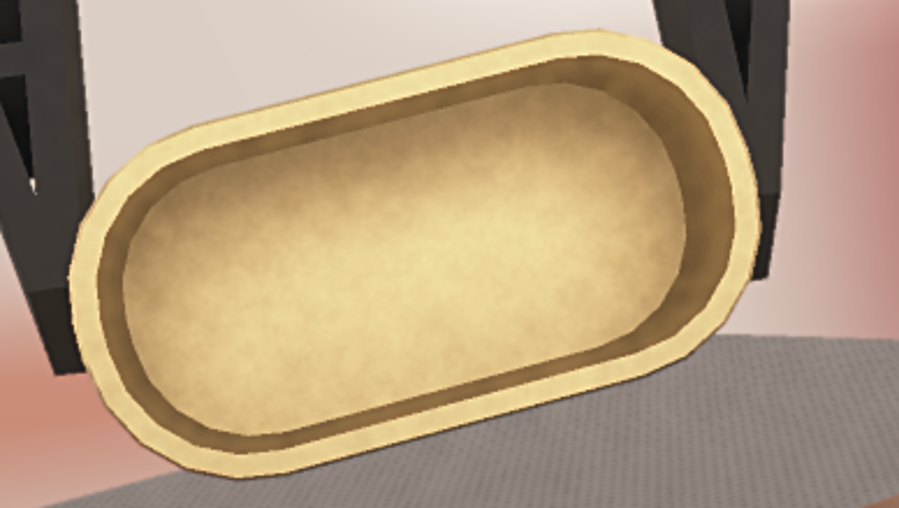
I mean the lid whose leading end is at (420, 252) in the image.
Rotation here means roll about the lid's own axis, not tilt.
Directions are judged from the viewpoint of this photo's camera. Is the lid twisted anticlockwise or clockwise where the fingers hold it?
Anticlockwise

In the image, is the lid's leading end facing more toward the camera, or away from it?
Toward
